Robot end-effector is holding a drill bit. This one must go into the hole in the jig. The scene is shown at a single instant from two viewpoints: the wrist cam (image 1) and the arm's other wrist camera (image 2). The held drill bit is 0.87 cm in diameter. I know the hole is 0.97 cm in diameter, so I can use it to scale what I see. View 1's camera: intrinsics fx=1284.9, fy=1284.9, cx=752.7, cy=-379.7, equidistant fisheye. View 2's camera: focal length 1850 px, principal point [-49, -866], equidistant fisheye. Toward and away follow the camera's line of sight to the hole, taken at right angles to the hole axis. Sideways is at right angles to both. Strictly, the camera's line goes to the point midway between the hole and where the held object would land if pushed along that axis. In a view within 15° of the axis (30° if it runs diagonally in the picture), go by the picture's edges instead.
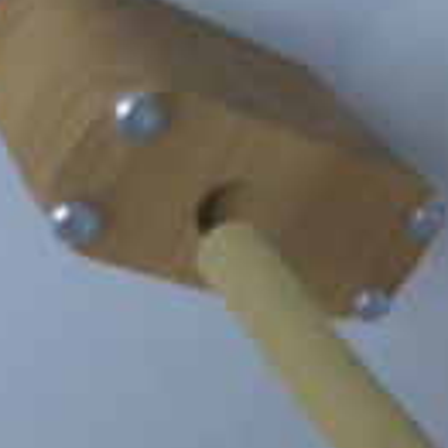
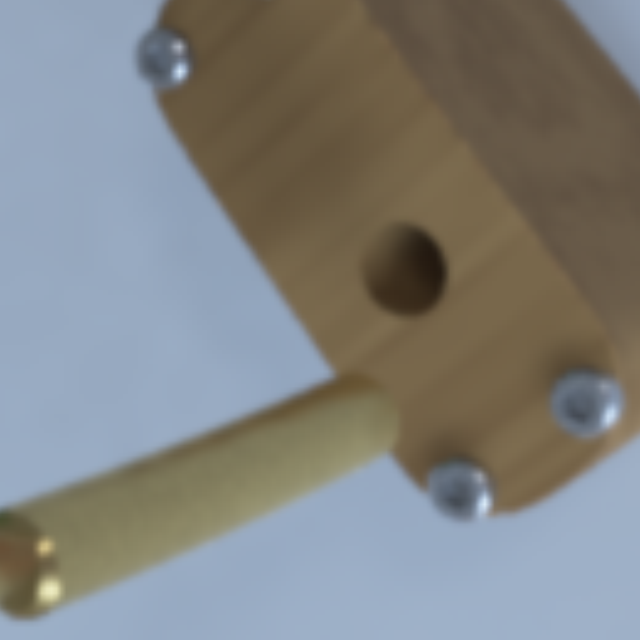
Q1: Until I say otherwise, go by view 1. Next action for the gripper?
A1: Shift the drill bit 3.1 mm to the right and 10.6 mm away from the viewer. Then slide it straight in.
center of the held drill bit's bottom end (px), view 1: [225, 245]
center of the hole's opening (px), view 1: [228, 209]
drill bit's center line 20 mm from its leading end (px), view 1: [308, 355]
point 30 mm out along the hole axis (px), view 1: [348, 352]
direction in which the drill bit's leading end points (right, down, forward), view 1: [-0.70, -0.26, 0.66]
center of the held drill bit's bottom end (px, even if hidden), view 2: [361, 415]
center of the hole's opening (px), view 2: [403, 270]
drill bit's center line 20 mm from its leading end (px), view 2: [221, 480]
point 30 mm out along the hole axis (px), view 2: [199, 347]
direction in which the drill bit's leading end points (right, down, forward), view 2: [0.70, 0.26, 0.66]
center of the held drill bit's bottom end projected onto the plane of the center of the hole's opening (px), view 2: [452, 370]
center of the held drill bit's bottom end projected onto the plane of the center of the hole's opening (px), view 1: [173, 176]
